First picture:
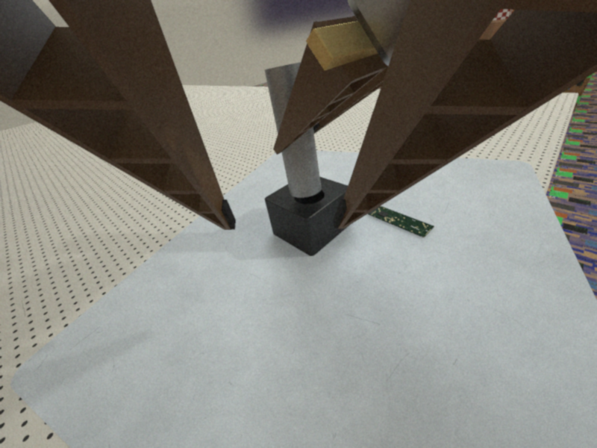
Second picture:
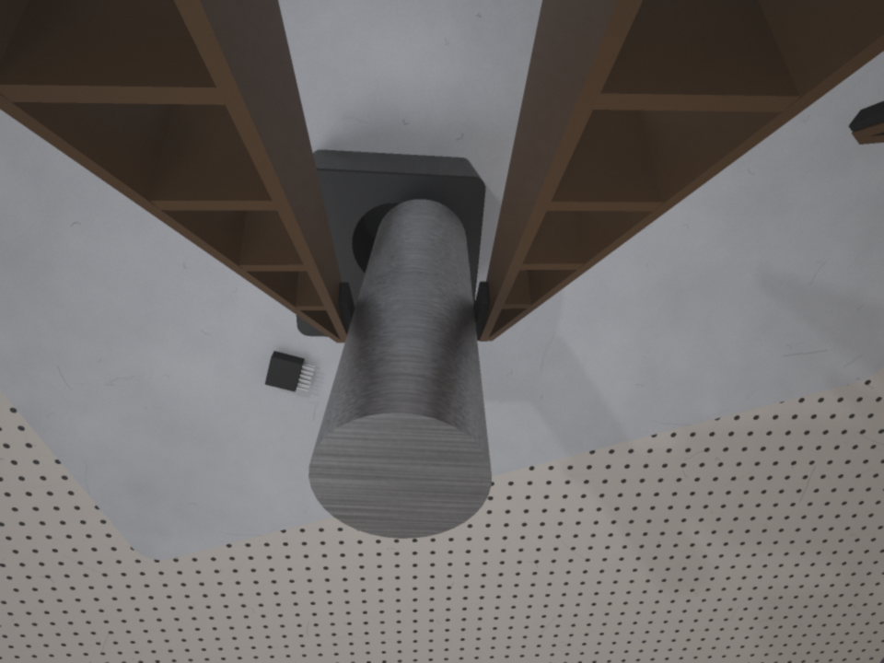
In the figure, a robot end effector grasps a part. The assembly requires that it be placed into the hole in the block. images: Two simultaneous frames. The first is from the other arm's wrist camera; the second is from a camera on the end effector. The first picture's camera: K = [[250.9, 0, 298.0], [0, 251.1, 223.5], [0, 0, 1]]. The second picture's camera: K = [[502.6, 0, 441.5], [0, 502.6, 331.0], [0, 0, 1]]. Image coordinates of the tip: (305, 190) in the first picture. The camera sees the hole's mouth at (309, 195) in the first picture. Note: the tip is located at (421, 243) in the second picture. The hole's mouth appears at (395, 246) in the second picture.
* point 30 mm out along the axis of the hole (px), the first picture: (305, 167)
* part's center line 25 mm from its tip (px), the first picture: (301, 163)
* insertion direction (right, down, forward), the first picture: [0.13, 0.78, 0.61]
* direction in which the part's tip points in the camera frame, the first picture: [0.17, 0.84, 0.52]
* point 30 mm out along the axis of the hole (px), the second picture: (392, 276)
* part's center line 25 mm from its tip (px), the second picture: (418, 277)
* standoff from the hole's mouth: 12 mm
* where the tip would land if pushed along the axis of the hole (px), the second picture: (420, 233)
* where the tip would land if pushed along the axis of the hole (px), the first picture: (307, 201)

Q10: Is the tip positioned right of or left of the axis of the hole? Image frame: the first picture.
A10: left

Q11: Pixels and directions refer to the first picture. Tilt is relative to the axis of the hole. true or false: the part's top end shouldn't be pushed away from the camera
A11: true

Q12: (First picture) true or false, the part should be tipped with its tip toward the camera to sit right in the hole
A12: false

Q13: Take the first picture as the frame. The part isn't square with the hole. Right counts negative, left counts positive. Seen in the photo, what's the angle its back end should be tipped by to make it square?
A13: -2.1°

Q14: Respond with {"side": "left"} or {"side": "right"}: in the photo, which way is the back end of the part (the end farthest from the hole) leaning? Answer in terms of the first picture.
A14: {"side": "left"}

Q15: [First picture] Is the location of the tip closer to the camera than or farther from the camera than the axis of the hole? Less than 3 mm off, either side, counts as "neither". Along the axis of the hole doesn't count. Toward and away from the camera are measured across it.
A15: closer

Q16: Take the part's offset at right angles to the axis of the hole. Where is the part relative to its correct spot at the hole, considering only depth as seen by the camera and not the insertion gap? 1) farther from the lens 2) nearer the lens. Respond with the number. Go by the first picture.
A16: 2
